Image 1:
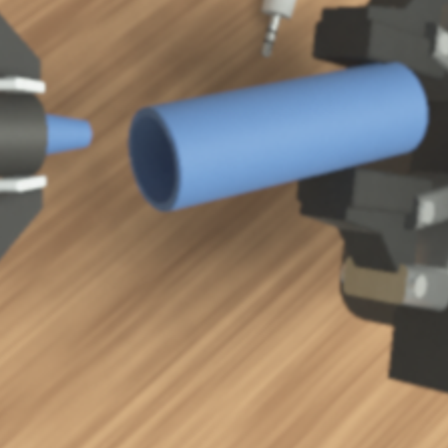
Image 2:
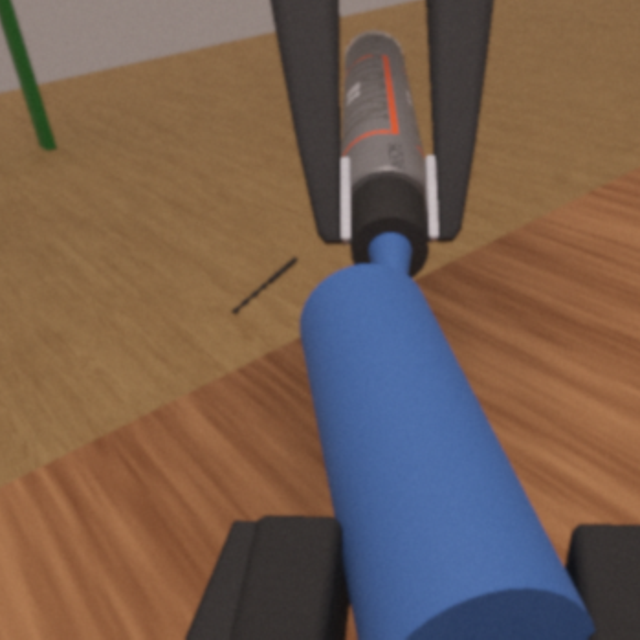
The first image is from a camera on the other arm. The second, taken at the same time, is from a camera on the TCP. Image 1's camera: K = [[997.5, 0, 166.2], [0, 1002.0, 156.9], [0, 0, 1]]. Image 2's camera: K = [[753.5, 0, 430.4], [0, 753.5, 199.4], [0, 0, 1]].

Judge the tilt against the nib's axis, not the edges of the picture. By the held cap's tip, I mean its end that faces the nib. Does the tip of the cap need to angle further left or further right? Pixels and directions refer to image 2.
Further right

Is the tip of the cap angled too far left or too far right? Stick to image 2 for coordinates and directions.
Too far left

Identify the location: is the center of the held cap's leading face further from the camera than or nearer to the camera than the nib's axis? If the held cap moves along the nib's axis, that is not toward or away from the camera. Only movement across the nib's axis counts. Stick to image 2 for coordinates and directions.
Nearer

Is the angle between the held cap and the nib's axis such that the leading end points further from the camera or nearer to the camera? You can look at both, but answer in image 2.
Further

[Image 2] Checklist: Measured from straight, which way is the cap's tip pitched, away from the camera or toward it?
The tip is pitched 4.1° away from the camera.
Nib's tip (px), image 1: x=84, y=133
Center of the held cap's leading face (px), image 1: x=152, y=159
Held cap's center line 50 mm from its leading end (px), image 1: x=375, y=111
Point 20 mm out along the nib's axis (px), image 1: x=184, y=132
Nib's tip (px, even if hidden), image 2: x=392, y=283
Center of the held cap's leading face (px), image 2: x=364, y=320
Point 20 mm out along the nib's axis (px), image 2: x=399, y=363
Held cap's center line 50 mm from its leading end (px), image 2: x=469, y=625
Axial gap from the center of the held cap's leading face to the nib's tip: 12.2 mm
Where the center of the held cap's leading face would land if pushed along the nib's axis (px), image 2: x=363, y=275
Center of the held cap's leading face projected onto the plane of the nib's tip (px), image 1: x=90, y=161
